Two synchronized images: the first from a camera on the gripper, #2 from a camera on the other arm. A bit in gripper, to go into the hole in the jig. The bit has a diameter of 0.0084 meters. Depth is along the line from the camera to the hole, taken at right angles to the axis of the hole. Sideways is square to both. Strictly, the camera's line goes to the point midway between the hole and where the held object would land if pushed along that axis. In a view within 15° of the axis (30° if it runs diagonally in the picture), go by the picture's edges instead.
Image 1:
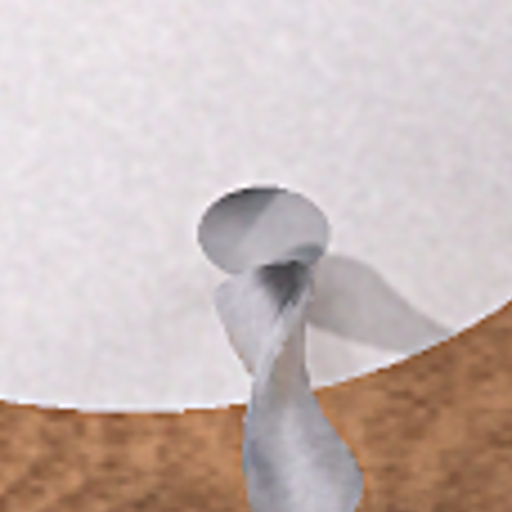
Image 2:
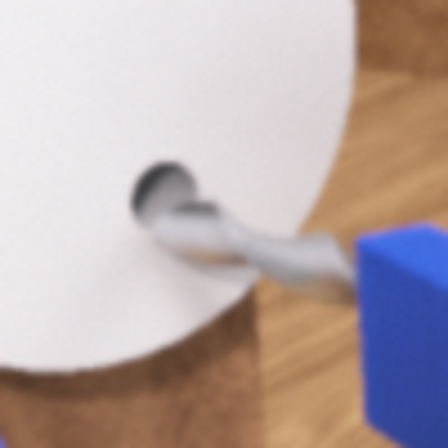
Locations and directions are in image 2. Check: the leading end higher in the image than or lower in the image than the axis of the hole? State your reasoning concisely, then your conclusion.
Leading end at (176, 220), hole at (164, 198)
Gap along the axis ≈ 3.0 mm
Pushed straight in, it lands at (165, 215)
Its miss has a component of 14.9 px down in the image
Scale that way ≈ 7.45 px/mm
Offset = 14.9 / 7.45 = 2.0 mm
Answer: Lower

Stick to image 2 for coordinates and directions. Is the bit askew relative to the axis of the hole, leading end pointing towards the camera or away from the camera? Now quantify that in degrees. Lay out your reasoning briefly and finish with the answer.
Leading end at (176, 220)
30 mm back along its center line: (334, 271)
If it were straight, that would be at (303, 280)
The difference has a component of 26.6 px away from the camera
At about 7.14 px/mm, that's 26.6 / 7.14 = 3.7 mm
Its rear end leans asin(3.7 / 30) = 7° that way, so its leading end points towards the camera
Answer: 7 deg towards

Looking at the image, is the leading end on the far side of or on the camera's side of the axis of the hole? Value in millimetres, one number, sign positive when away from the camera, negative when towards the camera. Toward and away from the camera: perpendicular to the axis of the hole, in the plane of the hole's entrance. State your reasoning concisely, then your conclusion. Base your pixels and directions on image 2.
Image 2: leading end at (176, 220), hole at (164, 198)
Image 1: leading end at (263, 282), hole at (264, 234)
Let g be the gap along the axis, d the offset away from image 2's camera, and s the offset downward in image 2
s ≈ 2.0 mm
In image 2 it looks 2.6 mm out along the axis: 0.53 g + 0.85 d - 0.01 s = 2.6
In image 1 it looks 0.0 mm across the axis (right is positive): 0.87 d - 0.5 s = 0.0
Solving: g = 3.1 mm, d = 1.1 mm
Answer: +1.1

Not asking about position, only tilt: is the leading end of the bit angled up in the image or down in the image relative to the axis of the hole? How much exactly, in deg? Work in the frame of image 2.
5 deg down
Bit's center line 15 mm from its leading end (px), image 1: (293, 429)
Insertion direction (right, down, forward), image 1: [-0.05, -0.70, 0.72]
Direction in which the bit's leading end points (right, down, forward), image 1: [-0.20, -0.68, 0.70]
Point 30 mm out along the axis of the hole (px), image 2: (288, 255)
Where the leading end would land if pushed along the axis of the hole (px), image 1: (264, 255)

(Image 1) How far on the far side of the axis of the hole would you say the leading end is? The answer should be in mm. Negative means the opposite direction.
+2.3

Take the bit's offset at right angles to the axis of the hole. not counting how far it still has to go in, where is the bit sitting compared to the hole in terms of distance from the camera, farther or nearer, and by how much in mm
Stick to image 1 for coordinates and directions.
farther, 2.3 mm
